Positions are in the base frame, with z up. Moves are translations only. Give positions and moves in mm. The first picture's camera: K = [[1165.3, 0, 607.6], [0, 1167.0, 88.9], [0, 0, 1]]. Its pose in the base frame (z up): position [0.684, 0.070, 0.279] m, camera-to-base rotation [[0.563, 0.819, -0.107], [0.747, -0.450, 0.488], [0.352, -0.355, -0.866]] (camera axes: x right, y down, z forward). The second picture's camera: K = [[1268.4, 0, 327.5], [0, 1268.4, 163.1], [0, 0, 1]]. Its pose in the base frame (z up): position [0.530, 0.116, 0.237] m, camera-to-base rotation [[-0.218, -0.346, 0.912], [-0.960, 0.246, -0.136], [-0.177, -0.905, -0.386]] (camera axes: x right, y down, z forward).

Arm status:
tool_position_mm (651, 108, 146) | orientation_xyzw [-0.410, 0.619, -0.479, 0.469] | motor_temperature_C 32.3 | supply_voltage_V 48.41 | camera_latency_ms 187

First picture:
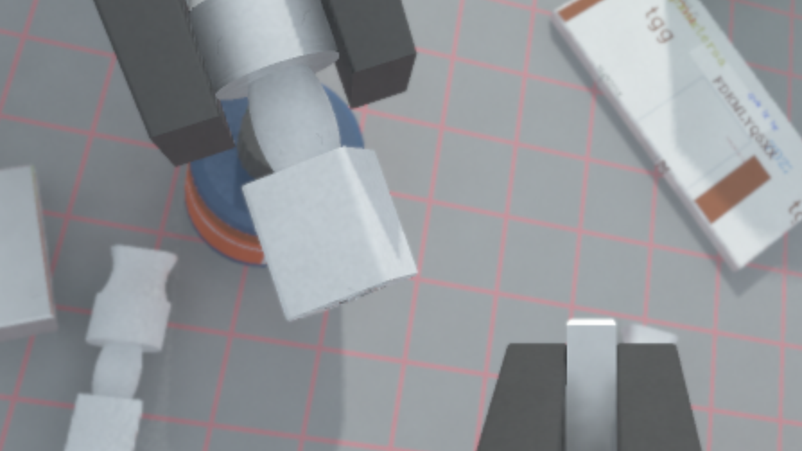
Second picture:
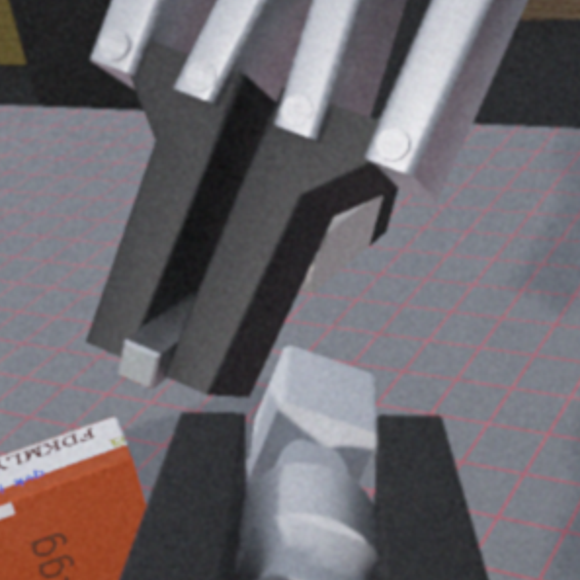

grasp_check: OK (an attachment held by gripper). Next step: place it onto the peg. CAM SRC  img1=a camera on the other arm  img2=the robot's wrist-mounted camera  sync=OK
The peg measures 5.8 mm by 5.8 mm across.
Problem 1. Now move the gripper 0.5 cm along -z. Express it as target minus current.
(0, 0, -5)
